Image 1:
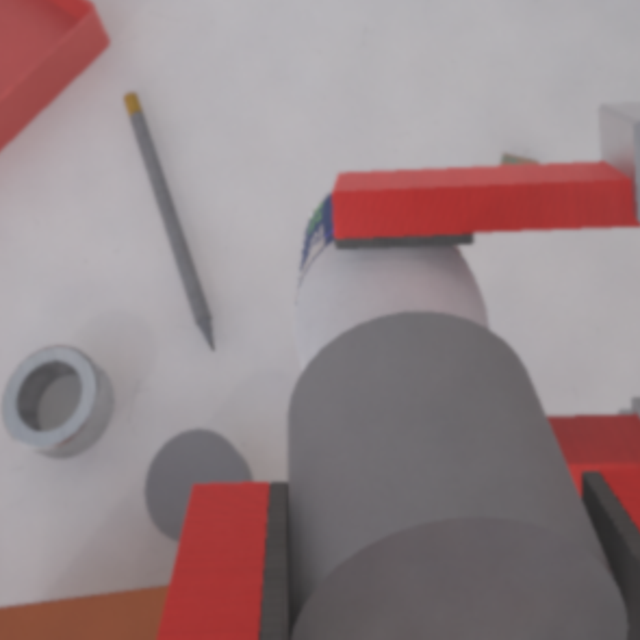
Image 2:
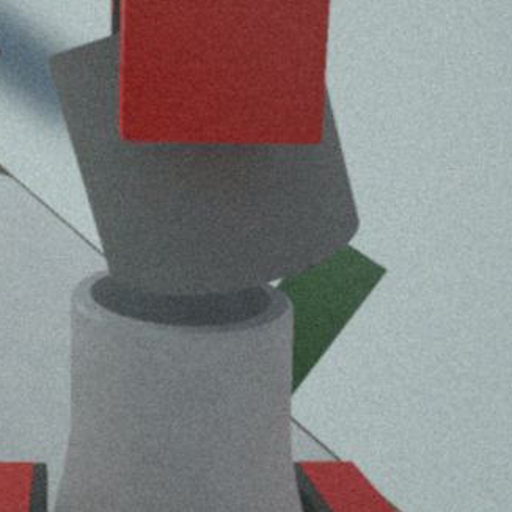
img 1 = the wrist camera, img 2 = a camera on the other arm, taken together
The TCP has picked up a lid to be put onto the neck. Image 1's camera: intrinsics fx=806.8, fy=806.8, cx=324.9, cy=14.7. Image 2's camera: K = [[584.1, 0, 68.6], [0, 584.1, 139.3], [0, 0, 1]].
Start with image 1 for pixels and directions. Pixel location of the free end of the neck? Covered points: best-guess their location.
[411, 438]
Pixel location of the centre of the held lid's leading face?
[411, 416]
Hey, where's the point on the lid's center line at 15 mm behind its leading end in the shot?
[431, 511]
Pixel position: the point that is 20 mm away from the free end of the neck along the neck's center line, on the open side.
[428, 526]
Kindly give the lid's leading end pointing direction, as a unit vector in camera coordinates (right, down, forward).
[-0.05, -0.27, 0.96]
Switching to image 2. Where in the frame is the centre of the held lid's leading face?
[227, 240]
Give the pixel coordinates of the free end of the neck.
[178, 292]
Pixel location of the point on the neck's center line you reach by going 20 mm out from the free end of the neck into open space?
[179, 149]
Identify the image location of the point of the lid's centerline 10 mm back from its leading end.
[208, 172]
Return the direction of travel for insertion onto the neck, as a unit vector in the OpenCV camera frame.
[0.01, 1.00, 0.07]
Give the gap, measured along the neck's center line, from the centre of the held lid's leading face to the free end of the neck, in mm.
7.2
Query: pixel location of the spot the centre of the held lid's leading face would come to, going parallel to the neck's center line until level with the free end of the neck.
[226, 290]
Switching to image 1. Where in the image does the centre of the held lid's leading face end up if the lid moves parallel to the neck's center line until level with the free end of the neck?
[406, 392]
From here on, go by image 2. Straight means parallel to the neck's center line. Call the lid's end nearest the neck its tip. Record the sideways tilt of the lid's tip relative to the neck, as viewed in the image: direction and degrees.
Right, 15°
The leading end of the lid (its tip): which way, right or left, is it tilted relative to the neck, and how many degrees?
Right, 15°
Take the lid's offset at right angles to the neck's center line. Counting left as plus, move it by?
6.6 mm
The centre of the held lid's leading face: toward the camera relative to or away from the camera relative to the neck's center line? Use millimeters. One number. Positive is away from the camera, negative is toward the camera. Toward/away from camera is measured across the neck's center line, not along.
+1.9
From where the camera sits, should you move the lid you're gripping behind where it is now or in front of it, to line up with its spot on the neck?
In front
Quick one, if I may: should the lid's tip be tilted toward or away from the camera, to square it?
Toward
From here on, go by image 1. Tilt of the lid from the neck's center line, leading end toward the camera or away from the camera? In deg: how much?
16° toward
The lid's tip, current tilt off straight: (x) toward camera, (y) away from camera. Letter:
x
